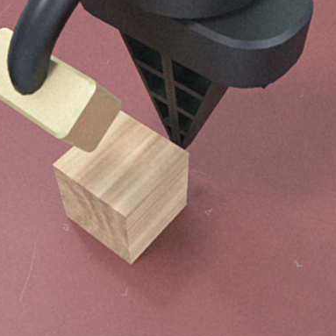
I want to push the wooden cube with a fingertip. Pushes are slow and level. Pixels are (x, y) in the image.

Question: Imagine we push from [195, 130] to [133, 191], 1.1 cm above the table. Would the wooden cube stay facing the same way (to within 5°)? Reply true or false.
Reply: true
